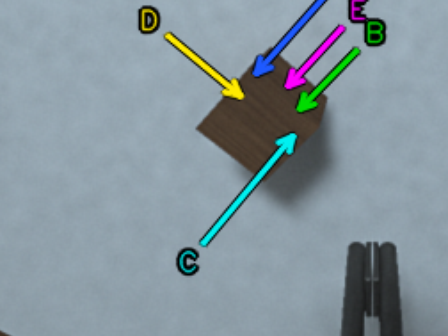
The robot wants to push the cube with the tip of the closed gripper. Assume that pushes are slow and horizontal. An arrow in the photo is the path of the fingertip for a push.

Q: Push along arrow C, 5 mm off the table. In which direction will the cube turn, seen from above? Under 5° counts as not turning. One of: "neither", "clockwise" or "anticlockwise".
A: anticlockwise
